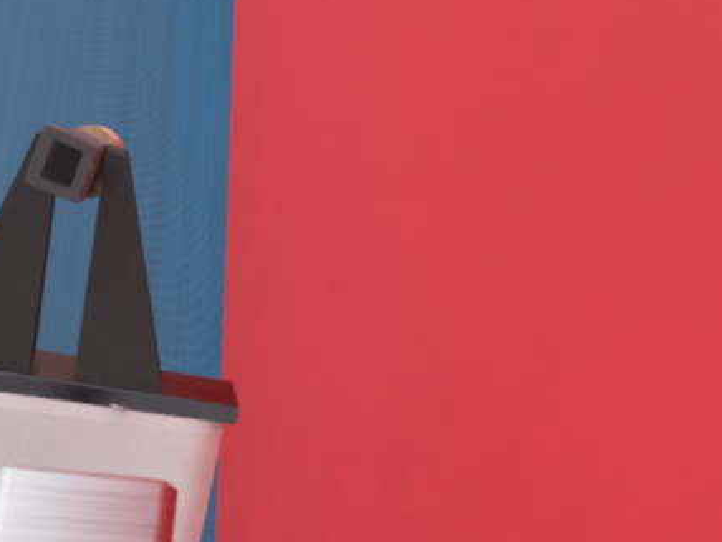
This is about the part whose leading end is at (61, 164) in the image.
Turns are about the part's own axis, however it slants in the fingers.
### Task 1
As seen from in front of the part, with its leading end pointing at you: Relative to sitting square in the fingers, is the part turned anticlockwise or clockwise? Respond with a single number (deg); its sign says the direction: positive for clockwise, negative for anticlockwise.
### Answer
11
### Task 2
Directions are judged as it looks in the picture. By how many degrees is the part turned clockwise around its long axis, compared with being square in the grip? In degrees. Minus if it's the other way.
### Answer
11
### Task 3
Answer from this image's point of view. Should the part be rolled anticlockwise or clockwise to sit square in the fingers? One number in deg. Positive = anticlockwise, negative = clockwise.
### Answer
11
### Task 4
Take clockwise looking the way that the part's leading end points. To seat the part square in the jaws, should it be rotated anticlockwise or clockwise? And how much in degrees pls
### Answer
11° clockwise
